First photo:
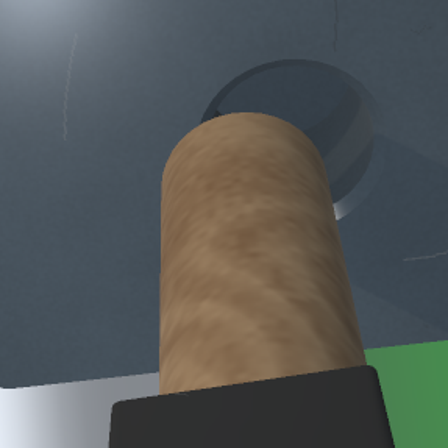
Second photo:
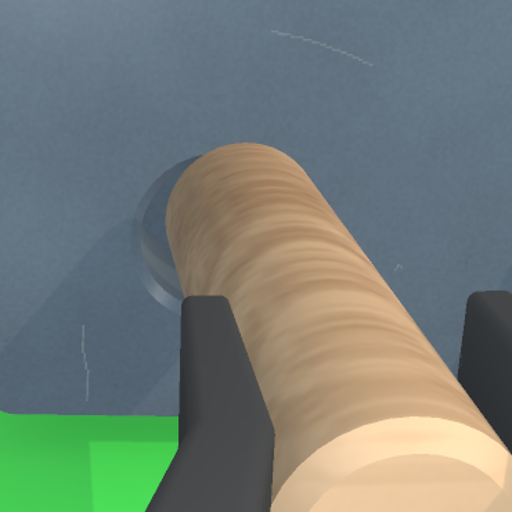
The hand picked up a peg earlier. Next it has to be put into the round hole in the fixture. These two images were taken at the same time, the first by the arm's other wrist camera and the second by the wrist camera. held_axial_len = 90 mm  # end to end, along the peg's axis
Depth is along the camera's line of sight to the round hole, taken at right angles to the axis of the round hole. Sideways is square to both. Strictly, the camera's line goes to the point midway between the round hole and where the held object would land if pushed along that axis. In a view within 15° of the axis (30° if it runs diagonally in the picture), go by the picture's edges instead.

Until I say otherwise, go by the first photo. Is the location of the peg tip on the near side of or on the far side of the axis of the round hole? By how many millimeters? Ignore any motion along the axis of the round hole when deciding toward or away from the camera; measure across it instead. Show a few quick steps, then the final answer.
The first photo: tip at (243,181), round hole at (291,148)
The second photo: tip at (240,215), round hole at (217,239)
Let g be the gap along the axis, d the offset away from the first photo's camera, and s the offset to the right in the first photo
s ≈ -6.9 mm
In the first photo it looks 3.1 mm out along the axis: 0.44 g + 0.9 d + 0.04 s = 3.1
In the second photo it looks -1.9 mm out along the axis: 0.33 g - 0.38 d + 0.87 s = -1.9
Solving: g = 10.7 mm, d = -1.5 mm
=> 1.5 mm to the near side
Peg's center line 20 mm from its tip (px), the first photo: (251,258)
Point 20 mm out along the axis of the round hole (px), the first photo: (303,218)
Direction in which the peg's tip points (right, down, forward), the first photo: [0.00, -0.49, 0.87]
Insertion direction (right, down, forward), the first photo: [0.00, -0.49, 0.87]
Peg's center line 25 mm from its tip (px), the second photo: (268,273)
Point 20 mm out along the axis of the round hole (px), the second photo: (235,284)
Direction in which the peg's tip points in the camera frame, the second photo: [-0.08, -0.43, 0.90]
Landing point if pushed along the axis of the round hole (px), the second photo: (230,194)
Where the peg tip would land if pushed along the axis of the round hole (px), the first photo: (239,145)
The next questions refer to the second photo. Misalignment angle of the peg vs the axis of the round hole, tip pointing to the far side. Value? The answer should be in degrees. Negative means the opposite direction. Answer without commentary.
0
